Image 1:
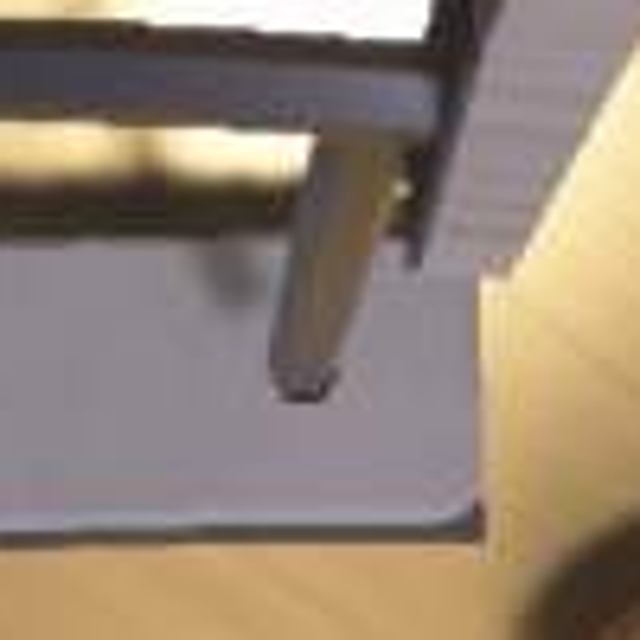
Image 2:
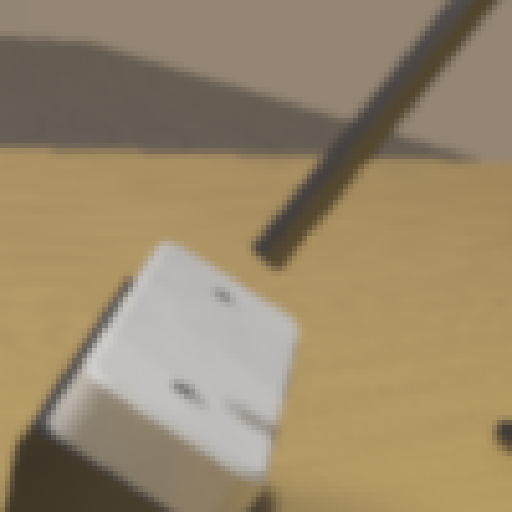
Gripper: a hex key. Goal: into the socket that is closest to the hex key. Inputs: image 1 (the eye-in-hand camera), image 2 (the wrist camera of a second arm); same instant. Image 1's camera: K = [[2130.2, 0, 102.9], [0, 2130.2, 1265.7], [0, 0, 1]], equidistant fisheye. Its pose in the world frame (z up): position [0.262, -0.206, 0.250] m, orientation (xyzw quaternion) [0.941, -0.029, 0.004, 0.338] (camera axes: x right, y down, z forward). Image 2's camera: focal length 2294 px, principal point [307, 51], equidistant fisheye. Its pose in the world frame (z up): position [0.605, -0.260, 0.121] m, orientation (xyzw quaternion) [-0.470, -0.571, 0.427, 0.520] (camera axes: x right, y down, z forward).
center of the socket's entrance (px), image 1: [303, 372]
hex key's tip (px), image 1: [299, 365]
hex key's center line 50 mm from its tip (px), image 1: [342, 216]
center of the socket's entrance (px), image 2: [191, 394]
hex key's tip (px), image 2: [264, 260]
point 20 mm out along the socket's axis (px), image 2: [267, 281]
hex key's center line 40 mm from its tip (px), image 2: [440, 43]
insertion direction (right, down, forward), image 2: [-0.55, 0.83, 0.10]
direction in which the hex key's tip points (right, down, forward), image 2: [-0.63, 0.78, 0.05]
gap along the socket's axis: 21.8 mm
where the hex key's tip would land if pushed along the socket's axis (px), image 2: [183, 383]
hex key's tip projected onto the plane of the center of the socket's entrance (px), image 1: [276, 390]

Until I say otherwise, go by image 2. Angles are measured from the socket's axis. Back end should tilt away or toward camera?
toward

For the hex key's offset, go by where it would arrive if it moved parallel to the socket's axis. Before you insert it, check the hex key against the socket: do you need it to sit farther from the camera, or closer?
Closer

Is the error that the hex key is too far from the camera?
Yes

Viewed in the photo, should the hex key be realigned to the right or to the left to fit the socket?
Right

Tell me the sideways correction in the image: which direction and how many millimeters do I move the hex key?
Right, 2.0 mm

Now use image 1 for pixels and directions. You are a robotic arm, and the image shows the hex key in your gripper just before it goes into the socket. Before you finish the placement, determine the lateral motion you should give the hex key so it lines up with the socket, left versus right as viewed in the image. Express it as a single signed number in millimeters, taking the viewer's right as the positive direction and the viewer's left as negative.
+2.7 mm
